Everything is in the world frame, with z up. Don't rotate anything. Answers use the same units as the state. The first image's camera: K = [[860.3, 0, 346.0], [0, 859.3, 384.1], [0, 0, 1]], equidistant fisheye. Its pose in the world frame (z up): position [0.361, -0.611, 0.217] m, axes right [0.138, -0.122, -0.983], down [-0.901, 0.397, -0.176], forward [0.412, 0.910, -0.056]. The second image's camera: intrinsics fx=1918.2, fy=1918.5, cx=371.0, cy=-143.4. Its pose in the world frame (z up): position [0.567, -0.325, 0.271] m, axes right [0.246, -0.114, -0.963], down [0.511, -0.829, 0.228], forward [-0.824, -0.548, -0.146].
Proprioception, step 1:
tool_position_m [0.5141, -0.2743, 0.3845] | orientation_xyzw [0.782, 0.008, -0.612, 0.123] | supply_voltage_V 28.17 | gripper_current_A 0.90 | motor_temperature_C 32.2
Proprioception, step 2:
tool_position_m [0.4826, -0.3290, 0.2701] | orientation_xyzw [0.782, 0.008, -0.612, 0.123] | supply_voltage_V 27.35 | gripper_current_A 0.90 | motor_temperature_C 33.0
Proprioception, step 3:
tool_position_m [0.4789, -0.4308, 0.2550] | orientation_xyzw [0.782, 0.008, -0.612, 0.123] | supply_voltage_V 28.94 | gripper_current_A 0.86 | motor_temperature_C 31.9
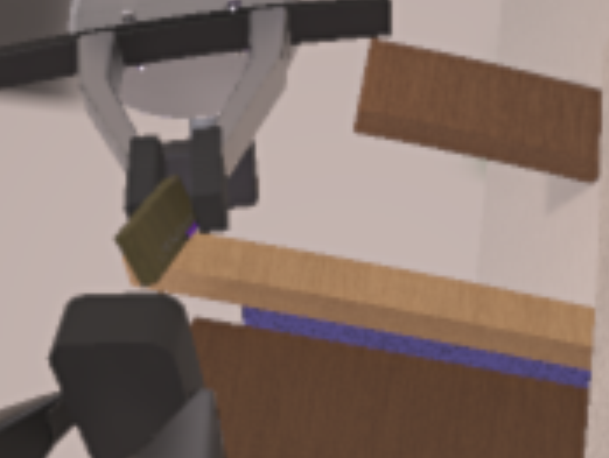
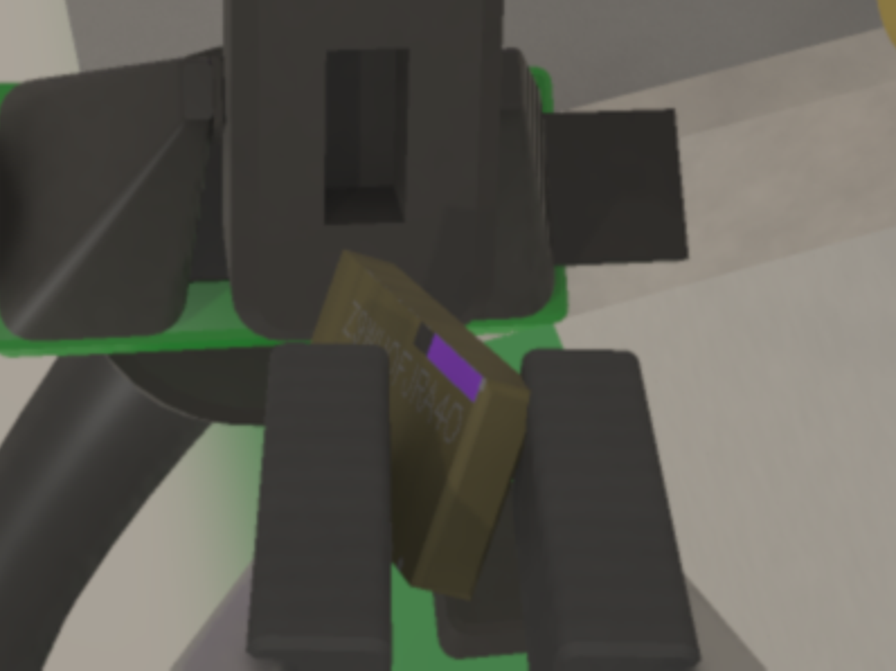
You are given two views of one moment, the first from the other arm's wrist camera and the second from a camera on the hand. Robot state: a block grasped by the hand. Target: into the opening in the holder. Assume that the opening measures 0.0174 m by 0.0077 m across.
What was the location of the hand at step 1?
[0.5141, -0.2743, 0.3845]
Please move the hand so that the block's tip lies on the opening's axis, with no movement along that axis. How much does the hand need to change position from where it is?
[-0.0012, 0.0055, -0.0066]
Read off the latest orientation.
[0.782, 0.008, -0.612, 0.123]
